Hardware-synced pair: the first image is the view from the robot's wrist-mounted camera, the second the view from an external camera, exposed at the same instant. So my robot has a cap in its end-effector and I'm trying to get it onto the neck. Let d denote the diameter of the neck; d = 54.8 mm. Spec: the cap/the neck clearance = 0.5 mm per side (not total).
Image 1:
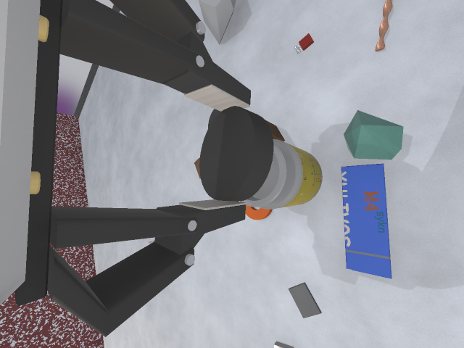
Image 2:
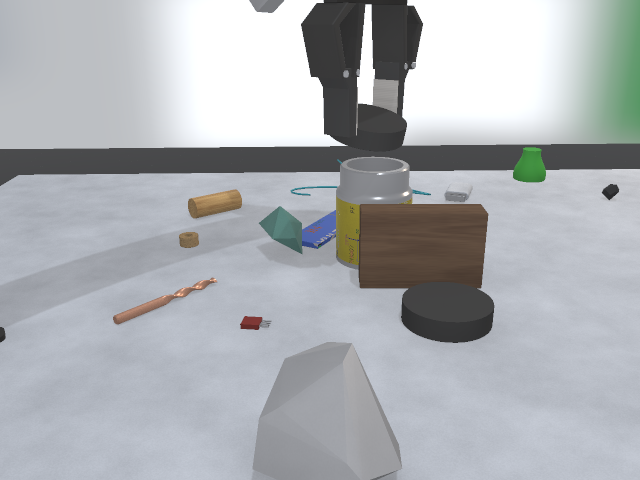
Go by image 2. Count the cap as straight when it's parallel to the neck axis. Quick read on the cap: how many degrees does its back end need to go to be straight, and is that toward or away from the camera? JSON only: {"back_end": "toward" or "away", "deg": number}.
{"back_end": "away", "deg": 10}
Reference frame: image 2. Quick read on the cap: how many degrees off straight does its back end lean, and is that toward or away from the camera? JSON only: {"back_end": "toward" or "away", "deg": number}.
{"back_end": "toward", "deg": 10}
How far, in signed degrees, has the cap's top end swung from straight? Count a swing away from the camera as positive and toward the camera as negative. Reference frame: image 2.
-10°
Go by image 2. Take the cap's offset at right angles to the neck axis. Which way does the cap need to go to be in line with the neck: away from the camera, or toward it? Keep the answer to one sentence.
It needs to go away from the camera.
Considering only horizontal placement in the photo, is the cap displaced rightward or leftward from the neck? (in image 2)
It's displaced leftward.
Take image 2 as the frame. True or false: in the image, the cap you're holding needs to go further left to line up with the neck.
False
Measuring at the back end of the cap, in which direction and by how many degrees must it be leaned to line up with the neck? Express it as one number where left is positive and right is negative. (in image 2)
+10°
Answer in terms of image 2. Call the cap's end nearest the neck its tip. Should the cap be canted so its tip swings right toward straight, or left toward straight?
Right
